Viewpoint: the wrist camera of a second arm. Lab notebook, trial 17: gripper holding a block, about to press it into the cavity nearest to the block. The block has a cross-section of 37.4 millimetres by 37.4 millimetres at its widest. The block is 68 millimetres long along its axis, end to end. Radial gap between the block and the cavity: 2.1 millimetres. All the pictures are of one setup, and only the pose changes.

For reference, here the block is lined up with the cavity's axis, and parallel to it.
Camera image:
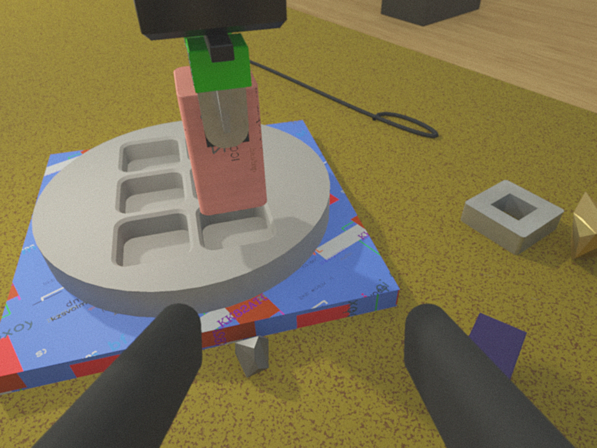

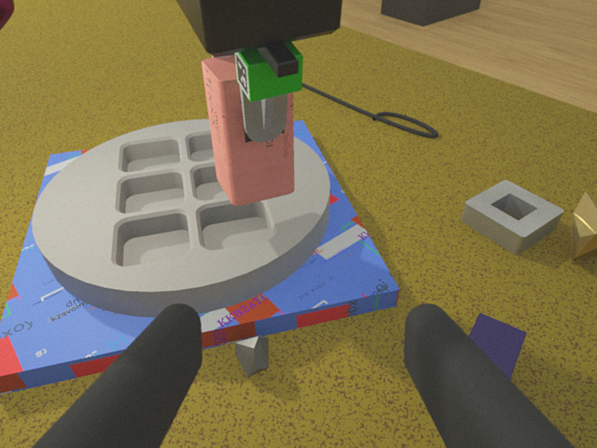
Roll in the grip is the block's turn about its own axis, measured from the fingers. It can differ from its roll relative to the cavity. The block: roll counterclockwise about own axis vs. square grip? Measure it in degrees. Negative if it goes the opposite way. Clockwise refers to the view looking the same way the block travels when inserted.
-1

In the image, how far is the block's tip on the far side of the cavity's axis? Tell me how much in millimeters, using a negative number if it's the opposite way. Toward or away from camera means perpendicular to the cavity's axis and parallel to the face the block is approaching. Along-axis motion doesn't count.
1.2
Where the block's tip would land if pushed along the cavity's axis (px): (258, 217)
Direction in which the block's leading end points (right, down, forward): [0.00, 0.80, 0.60]
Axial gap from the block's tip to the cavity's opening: 24.7 mm

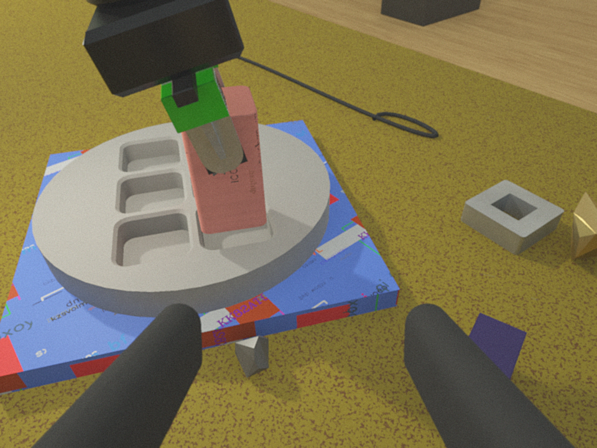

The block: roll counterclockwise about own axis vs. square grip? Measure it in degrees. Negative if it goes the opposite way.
0

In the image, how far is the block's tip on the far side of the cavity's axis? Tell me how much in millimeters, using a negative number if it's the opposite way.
-1.9
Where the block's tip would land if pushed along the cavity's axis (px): (233, 223)
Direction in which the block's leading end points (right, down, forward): [0.02, 0.77, 0.63]
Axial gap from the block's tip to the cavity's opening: 9.2 mm

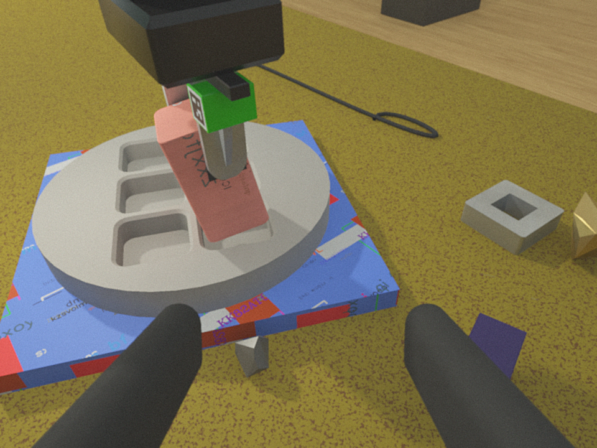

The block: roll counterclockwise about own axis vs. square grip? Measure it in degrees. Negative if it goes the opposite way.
-14

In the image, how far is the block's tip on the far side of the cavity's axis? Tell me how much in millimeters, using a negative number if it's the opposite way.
-1.4
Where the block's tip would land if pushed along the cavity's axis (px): (235, 222)
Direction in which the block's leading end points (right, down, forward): [0.21, 0.70, 0.68]
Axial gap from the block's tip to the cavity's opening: 6.6 mm

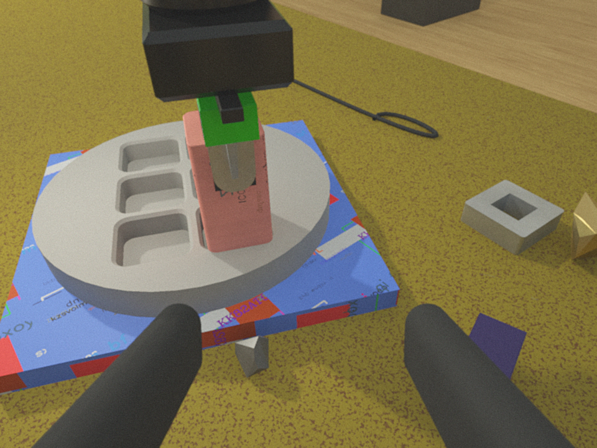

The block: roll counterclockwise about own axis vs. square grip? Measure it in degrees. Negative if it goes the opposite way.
0

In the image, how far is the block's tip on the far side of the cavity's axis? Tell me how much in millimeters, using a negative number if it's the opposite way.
-8.1
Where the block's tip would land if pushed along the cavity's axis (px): (237, 229)
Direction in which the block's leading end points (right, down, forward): [0.02, 0.76, 0.65]
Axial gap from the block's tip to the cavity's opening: 1.1 mm
